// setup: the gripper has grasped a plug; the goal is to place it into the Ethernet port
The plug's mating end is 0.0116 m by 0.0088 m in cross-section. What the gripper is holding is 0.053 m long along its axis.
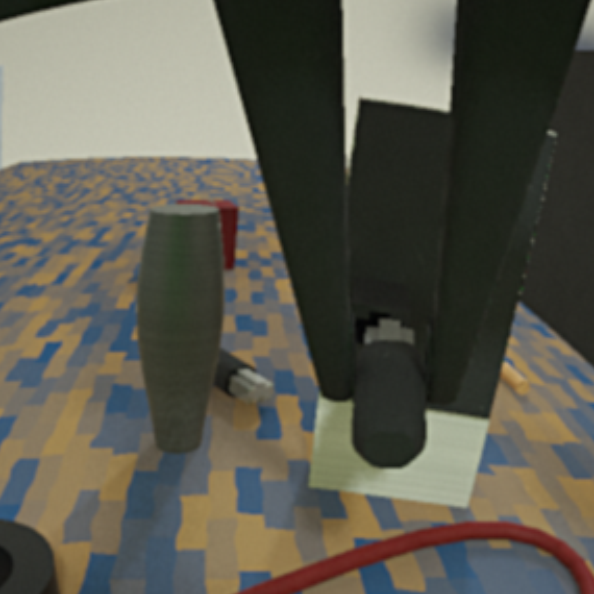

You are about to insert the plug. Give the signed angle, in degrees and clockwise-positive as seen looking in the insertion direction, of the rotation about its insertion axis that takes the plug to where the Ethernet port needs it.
+7.4°
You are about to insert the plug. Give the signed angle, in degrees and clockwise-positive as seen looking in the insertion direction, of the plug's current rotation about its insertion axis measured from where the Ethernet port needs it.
-7.4°
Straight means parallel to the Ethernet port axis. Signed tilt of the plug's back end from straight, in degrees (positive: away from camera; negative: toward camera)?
+5.4°
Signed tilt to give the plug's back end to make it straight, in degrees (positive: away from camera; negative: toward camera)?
-5.4°
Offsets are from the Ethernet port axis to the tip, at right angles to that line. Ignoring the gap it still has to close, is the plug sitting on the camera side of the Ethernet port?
No
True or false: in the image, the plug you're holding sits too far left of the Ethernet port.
False
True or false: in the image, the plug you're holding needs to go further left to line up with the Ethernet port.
True
